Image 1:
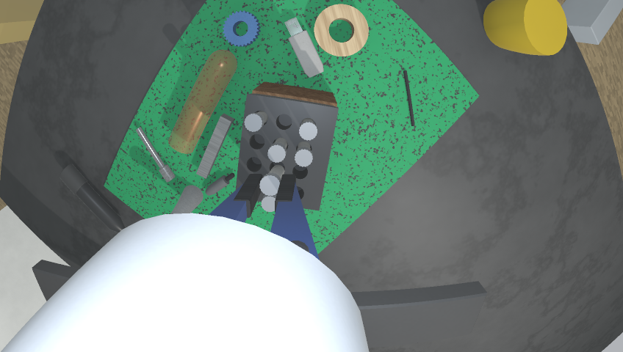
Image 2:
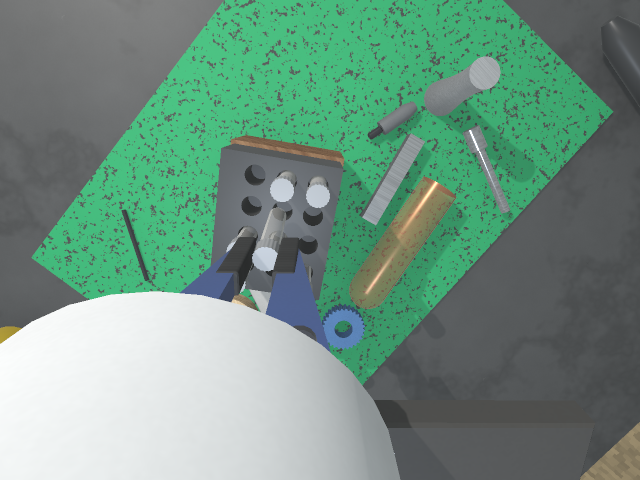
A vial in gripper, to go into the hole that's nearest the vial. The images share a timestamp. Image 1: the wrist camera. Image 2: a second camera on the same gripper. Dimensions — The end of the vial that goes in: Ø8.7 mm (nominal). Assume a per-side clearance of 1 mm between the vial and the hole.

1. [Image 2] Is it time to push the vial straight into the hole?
No. Swing the vial's back end 7° up in the image, pivoting on its tip. Shift the vial 2 mm right. Then push it straight in.
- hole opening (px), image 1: [277, 168]
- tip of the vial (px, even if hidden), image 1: [278, 171]
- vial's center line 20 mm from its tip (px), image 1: [275, 176]
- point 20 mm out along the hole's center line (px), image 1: [274, 176]
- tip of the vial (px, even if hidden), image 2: [278, 215]
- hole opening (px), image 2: [282, 211]
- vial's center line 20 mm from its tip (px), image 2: [273, 230]
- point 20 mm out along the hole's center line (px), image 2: [278, 220]
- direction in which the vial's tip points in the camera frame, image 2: [0.00, -0.41, 0.91]
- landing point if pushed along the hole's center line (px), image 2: [279, 211]
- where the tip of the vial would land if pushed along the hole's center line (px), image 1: [279, 167]
